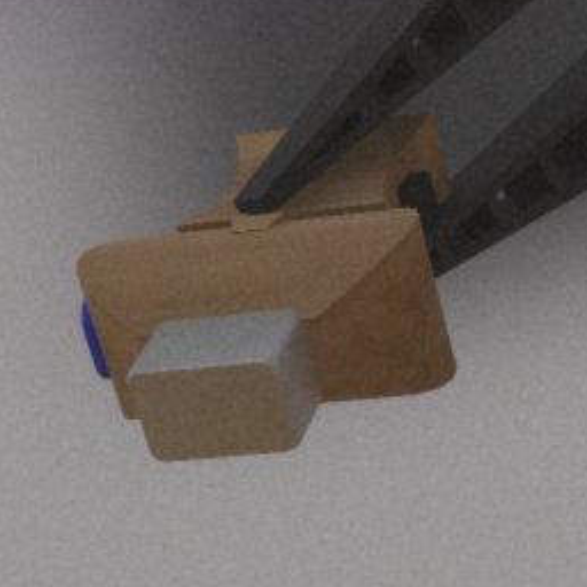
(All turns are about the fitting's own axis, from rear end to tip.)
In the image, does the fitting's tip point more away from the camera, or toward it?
Toward
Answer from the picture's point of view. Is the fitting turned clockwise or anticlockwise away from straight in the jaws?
Clockwise
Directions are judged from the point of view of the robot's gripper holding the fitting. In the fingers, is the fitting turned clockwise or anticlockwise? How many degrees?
15° anticlockwise
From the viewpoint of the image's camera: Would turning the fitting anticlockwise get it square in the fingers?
Yes
